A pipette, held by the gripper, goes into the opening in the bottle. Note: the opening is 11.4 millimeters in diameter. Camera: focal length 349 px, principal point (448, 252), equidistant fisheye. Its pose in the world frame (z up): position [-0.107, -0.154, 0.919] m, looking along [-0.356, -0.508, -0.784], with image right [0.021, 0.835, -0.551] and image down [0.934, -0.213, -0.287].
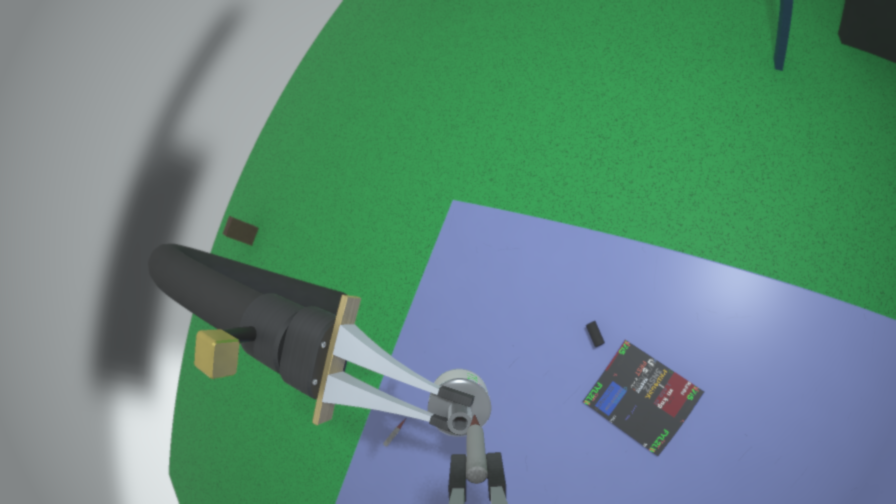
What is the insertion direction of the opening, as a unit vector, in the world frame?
[-0.26, -0.51, -0.82]
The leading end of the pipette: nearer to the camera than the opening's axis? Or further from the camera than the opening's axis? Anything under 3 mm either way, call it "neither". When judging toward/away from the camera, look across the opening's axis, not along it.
nearer
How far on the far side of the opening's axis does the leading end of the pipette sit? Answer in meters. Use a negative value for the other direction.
-0.0141
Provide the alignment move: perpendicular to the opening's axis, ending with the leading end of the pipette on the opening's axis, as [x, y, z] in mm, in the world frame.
[14.2, -9.8, 1.5]
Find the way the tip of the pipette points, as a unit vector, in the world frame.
[-0.26, -0.48, -0.84]
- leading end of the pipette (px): (474, 415)
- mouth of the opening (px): (460, 423)
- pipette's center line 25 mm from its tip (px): (475, 431)
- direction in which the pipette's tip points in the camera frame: [0.06, 0.09, 0.99]
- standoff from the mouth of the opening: 0.0231 m
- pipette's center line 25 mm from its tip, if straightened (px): (476, 431)
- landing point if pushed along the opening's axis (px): (472, 404)
